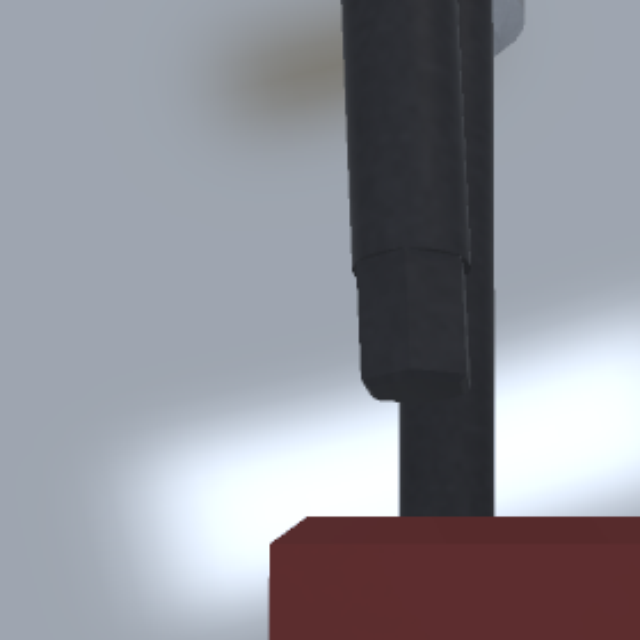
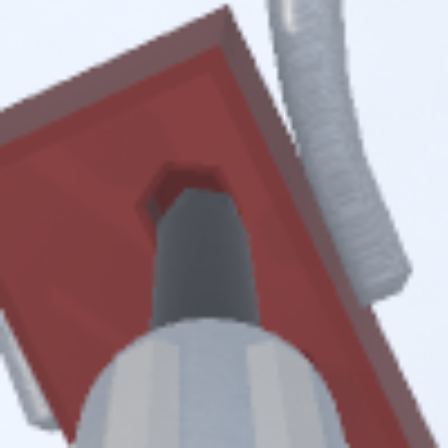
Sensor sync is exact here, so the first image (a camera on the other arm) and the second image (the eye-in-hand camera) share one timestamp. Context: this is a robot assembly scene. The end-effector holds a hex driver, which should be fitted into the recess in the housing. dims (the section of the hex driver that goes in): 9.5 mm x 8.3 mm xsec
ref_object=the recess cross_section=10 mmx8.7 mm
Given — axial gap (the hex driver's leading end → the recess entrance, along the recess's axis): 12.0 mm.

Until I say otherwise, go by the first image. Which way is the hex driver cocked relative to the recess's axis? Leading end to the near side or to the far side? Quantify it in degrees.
0 deg

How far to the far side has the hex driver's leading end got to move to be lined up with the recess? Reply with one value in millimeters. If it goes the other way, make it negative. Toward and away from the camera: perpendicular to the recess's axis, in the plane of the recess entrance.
0

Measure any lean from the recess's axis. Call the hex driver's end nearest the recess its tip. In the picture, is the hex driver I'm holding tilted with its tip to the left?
No

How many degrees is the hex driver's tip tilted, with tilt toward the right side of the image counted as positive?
3°
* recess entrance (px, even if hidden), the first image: [443, 541]
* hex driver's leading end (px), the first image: [417, 391]
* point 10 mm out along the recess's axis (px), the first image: [443, 416]
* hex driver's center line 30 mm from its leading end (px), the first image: [401, 33]
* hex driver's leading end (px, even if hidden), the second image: [202, 227]
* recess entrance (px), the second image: [188, 210]
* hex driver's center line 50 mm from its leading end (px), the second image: [205, 339]
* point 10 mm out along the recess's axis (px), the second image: [184, 229]
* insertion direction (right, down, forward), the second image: [0.03, -0.13, 0.99]
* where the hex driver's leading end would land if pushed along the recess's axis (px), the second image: [206, 205]
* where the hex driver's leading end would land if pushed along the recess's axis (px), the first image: [417, 541]
